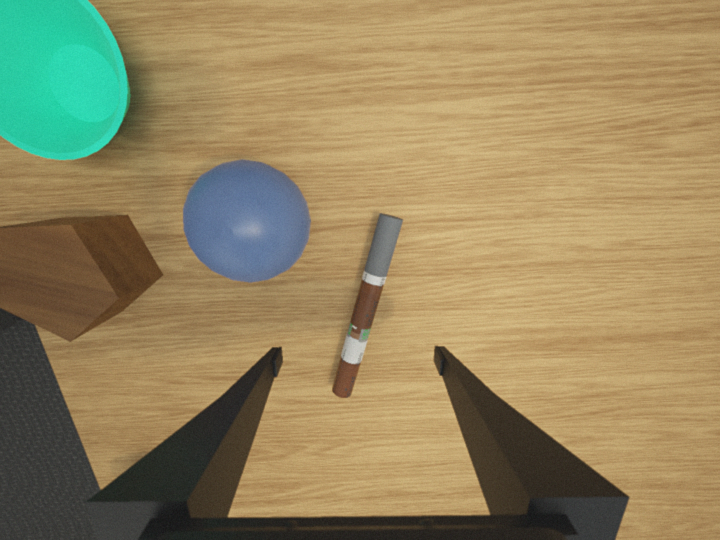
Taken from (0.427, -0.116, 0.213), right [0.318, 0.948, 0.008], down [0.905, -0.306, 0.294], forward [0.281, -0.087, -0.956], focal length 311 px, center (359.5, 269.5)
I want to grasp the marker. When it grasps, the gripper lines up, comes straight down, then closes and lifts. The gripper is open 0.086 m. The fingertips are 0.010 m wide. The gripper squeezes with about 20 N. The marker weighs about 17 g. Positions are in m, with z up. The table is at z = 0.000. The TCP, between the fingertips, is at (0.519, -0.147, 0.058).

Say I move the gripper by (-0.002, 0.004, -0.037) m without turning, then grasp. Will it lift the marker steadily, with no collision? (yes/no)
no

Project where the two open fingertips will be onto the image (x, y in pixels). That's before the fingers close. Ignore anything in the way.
(300, 319) and (426, 318)
